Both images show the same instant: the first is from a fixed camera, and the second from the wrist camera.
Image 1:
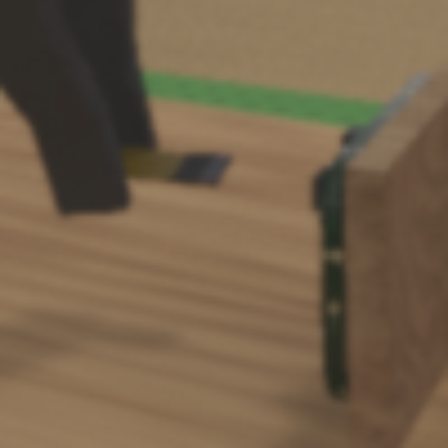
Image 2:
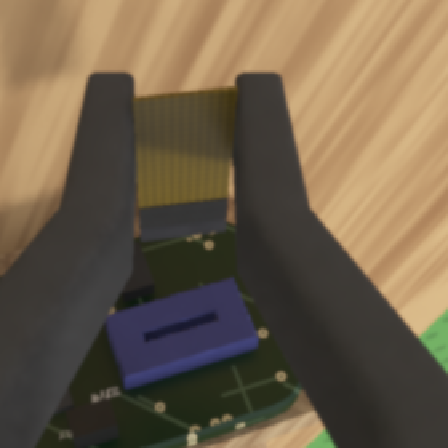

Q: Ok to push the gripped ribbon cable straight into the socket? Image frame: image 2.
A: Not yet. Turn the gripped ribbon cable 10.6 degrees anticlockwise, as seen from its tail end. Then guide it straight in.
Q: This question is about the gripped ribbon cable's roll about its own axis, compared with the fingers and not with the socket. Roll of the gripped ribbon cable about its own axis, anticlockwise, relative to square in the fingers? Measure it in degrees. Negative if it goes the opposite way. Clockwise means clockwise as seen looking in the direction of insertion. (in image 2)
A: 8.3
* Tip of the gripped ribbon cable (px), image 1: x=225, y=170
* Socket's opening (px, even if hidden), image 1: x=377, y=178
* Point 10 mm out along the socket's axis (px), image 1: x=331, y=176
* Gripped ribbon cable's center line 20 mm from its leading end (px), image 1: x=135, y=164
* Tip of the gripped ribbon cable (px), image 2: x=182, y=233
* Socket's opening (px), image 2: x=180, y=325
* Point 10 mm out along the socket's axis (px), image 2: x=181, y=301
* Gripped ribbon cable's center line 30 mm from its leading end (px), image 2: x=184, y=122
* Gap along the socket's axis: 33 mm
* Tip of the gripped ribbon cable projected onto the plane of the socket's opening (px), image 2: x=180, y=325
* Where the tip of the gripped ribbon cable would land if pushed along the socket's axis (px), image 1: x=377, y=178
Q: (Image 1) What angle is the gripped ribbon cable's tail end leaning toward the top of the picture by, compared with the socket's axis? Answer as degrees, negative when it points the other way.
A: 1.1
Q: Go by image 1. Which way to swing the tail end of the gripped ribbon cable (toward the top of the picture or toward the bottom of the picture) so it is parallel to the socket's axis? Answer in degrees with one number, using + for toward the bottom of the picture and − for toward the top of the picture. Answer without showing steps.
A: 1.1
